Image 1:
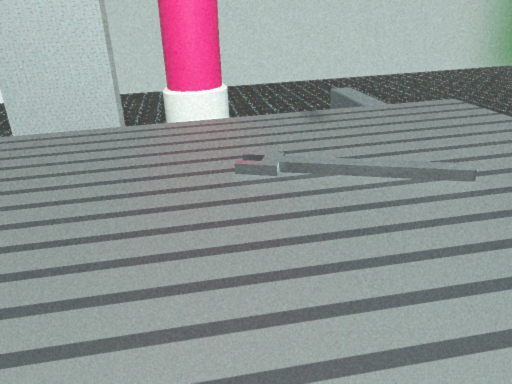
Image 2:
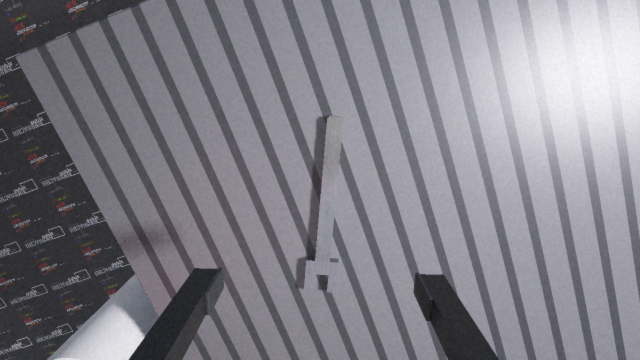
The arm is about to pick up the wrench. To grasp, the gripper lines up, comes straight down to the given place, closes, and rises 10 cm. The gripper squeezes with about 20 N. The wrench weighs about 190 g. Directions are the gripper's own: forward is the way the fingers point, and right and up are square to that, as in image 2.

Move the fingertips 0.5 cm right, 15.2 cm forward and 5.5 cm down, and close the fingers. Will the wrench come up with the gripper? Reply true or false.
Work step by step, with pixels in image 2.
Open fingertips: (276, 245) and (374, 247)
Their height above the table: 0.6 cm
Way in: clear.
The fingers overlap it by 0.3 cm from their tips.
Width at the pads: 1.4 cm
Once gripped, the pads press on it head-on.
Weight: about 190 g
Center of mass: (326, 216), 3.0 cm horizontally from the middle of where it's gripped
The pads can hold that.
Answer: true
